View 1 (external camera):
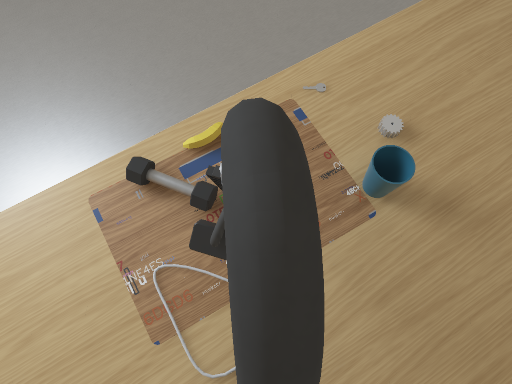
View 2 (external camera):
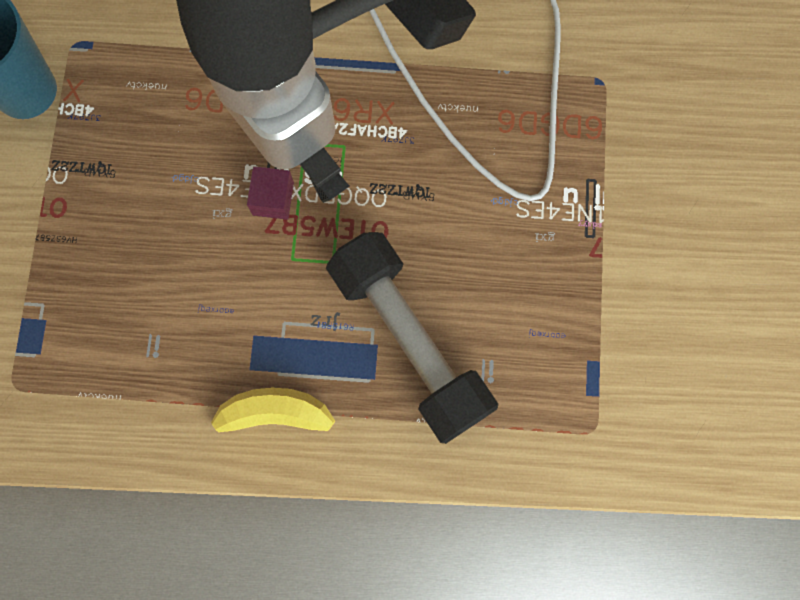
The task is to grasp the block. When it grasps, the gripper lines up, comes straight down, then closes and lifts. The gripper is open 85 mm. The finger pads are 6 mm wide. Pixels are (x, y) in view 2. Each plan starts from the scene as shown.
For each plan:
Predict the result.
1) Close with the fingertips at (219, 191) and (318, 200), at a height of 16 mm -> It's held firmly, and lifts cleanly.
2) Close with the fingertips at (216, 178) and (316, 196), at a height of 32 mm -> The fingers miss it, and close on air.
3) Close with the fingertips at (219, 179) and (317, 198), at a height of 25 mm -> It's held firmly, and lifts cleanly.
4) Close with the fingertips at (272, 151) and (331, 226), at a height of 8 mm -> A finger catches its edge, and pushes it aside.
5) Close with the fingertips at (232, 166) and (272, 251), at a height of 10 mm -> It slips out as the fingers close.
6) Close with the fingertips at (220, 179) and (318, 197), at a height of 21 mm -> It's held firmly, and lifts cleanly.
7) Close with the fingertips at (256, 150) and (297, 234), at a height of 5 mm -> It's held firmly, and lifts cleanly.
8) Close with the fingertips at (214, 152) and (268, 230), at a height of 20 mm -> It slips out as the fingers close.
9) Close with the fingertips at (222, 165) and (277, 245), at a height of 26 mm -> It slips out as the fingers close.
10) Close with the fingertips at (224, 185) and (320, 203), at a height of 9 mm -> It's held firmly, and lifts cleanly.
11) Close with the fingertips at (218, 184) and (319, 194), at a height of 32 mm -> The fingers miss it, and close on air.
